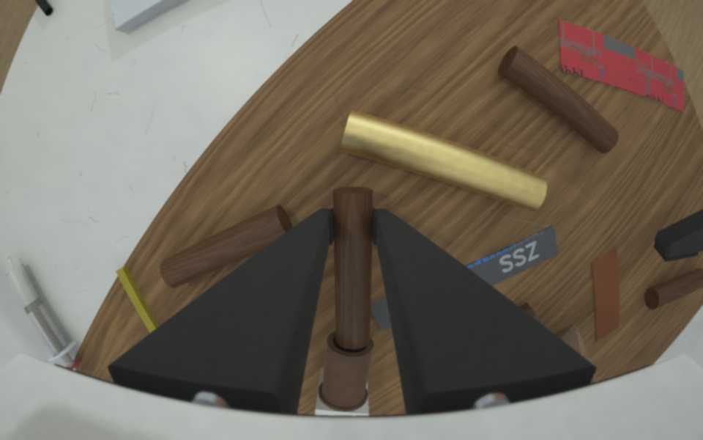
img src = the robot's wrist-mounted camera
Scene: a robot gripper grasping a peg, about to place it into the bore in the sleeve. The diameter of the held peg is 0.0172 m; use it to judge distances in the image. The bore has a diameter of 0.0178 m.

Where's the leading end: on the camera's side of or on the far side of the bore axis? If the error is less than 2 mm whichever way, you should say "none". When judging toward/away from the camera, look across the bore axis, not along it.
none
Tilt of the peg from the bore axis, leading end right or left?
Right
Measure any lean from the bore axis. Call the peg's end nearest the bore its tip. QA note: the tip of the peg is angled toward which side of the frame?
Right
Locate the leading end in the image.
(353, 339)
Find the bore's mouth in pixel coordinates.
(350, 342)
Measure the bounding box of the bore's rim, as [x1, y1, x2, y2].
[333, 332, 367, 352]
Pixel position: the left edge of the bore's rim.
(333, 339)
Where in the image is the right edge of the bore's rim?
(367, 344)
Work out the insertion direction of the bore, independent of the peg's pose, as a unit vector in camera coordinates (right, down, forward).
[-0.12, 0.96, 0.27]
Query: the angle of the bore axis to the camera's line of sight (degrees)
54 deg
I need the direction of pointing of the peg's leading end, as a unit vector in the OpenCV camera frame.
[0.00, 0.96, 0.27]
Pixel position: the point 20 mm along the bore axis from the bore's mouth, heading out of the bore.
(354, 309)
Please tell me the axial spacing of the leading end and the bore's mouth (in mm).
1.1 mm
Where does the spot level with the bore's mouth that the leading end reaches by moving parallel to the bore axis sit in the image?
(352, 340)
